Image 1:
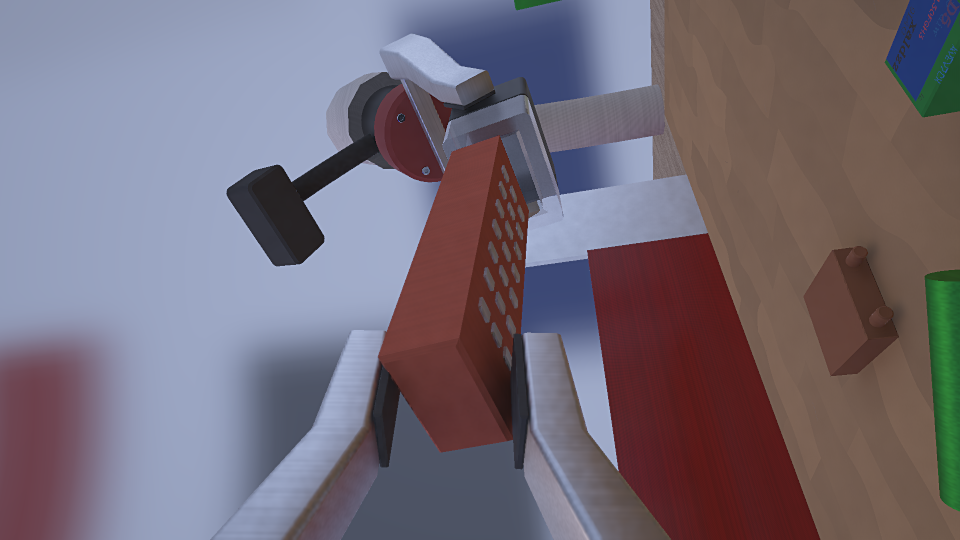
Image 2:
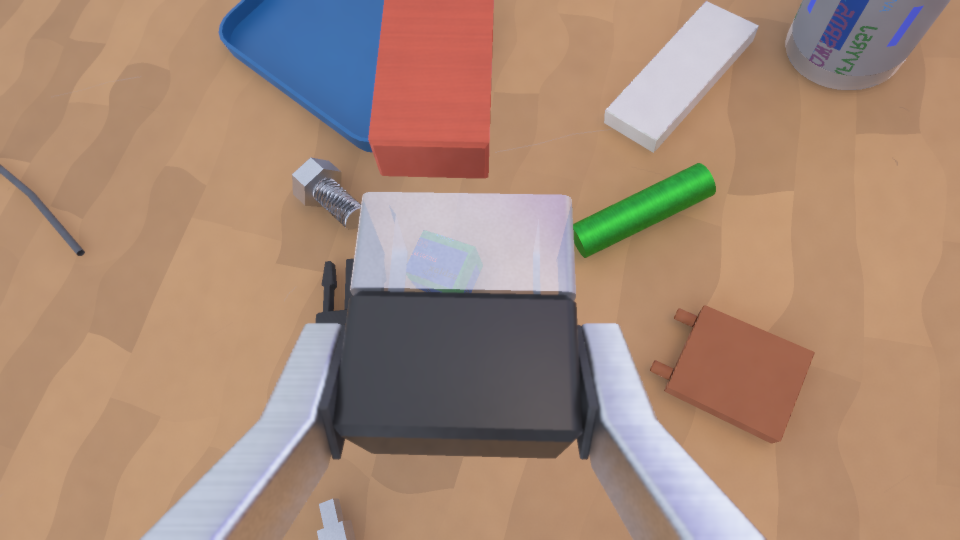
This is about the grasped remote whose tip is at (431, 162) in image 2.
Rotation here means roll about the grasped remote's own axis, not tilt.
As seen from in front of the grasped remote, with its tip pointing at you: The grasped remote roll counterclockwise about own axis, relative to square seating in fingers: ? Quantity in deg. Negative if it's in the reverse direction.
-23

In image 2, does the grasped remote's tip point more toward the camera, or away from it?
Toward

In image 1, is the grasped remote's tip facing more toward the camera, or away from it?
Away

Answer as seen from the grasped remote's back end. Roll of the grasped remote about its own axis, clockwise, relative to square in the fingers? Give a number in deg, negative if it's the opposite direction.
-23
